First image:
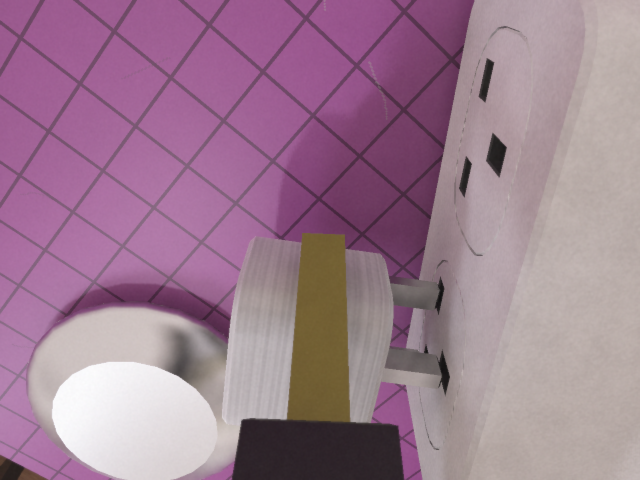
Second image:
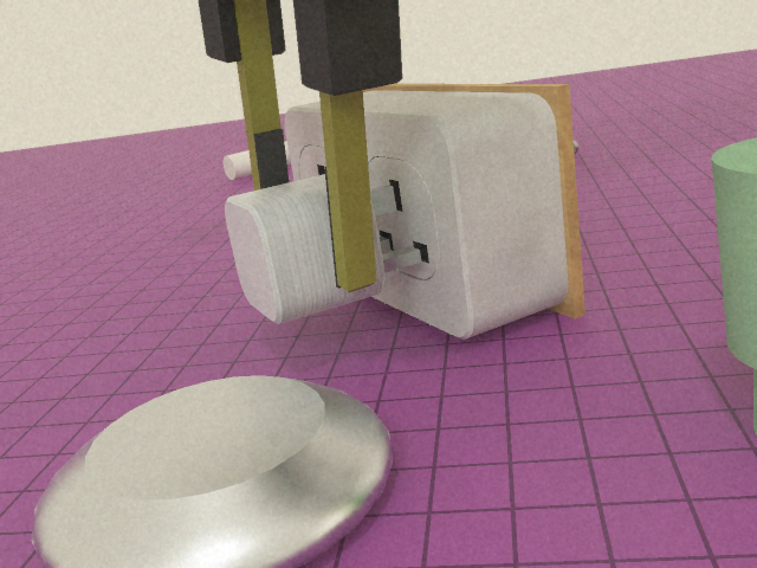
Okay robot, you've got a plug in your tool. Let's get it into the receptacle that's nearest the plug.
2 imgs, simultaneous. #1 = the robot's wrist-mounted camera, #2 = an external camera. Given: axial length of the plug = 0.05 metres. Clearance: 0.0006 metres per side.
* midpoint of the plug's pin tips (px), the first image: [433, 352]
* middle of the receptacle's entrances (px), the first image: [438, 352]
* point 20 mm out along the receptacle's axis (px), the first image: [360, 346]
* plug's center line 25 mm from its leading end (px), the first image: [336, 339]
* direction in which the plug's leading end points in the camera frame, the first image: [0.99, 0.14, 0.05]
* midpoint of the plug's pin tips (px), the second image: [397, 219]
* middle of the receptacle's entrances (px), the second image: [399, 218]
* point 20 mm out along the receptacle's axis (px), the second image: [344, 233]
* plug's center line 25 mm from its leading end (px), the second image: [326, 239]
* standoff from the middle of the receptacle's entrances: 1.1 mm
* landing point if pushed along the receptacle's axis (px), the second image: [399, 219]
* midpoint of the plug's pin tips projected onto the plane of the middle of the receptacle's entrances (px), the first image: [437, 353]
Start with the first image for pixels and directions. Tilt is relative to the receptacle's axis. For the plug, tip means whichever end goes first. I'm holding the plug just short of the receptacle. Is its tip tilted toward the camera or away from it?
Away from the camera.
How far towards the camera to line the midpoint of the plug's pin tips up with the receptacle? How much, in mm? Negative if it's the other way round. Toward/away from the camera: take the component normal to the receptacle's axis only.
0.5
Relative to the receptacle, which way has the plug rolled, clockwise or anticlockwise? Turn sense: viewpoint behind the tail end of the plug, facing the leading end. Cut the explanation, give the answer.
anticlockwise
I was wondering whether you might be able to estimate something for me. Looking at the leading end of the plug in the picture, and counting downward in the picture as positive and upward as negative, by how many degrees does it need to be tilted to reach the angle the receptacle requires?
-3°
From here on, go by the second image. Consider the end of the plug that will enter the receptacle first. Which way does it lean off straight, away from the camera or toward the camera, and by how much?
Toward the camera, 4°
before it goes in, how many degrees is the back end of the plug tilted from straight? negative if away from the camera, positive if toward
-4°
